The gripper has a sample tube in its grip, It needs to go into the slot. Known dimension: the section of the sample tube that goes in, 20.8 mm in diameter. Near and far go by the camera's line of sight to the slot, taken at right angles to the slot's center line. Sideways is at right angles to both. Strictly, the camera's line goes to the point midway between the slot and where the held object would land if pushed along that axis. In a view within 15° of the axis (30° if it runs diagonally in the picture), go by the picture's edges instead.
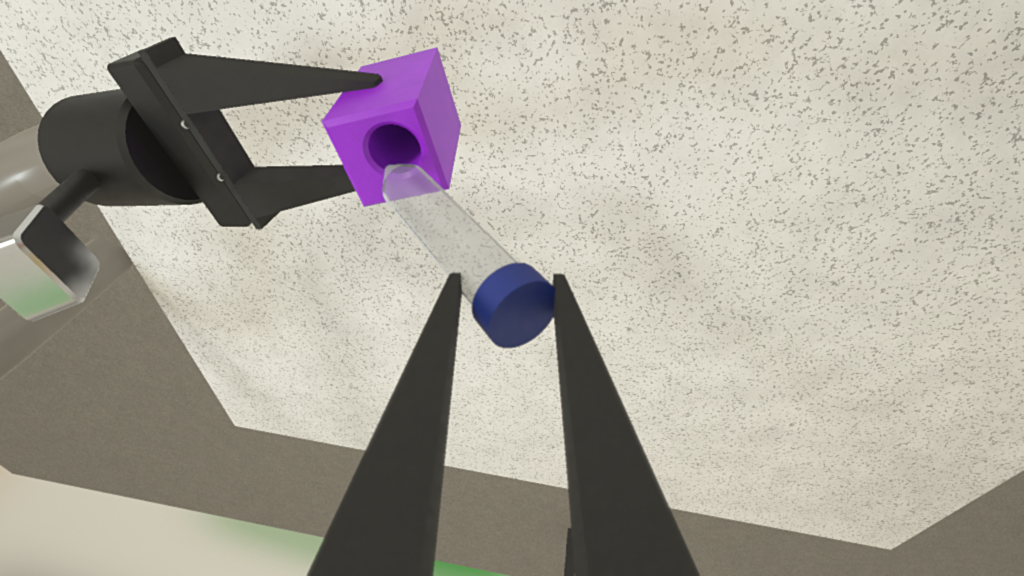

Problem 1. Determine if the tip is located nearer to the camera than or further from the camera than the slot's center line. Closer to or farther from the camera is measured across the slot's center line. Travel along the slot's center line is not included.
further

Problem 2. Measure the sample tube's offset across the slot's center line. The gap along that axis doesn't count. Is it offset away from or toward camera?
Away

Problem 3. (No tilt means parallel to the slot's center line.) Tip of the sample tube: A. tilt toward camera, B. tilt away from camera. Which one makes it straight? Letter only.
A

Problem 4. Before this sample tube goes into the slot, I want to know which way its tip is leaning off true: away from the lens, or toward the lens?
Away from the lens

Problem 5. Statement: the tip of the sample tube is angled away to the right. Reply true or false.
false

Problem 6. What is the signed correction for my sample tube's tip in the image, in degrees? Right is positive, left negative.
27°
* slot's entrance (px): (394, 151)
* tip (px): (390, 170)
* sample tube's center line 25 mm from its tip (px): (412, 193)
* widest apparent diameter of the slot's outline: 56 px
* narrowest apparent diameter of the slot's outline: 47 px
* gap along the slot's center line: 7 mm
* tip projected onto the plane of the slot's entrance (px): (393, 163)
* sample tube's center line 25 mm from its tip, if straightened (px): (379, 199)
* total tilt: 31°
